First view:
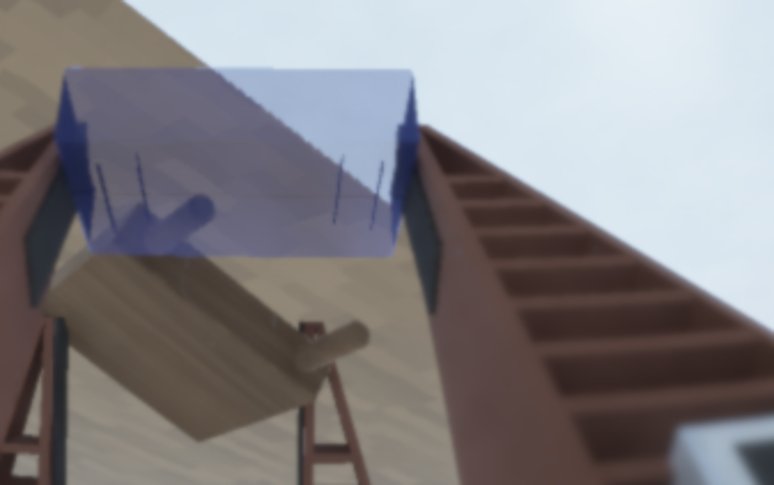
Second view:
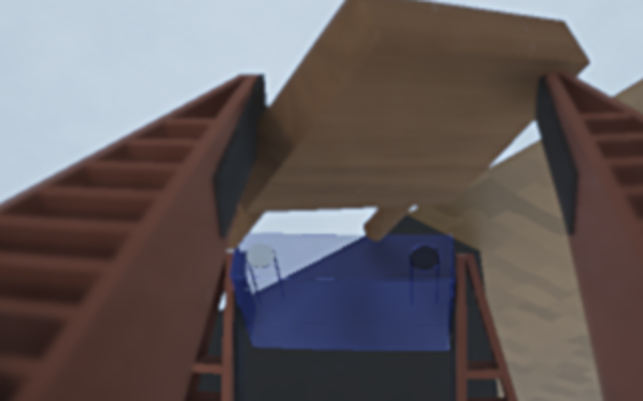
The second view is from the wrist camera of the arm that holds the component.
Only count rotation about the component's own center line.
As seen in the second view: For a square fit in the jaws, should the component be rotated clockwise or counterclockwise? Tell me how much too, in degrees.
Clockwise, 27 degrees
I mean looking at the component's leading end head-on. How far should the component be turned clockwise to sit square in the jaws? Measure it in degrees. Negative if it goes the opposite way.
-27
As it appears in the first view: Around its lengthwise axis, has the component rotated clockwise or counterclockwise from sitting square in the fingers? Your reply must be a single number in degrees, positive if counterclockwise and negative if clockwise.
-27
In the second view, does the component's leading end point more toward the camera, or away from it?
Away
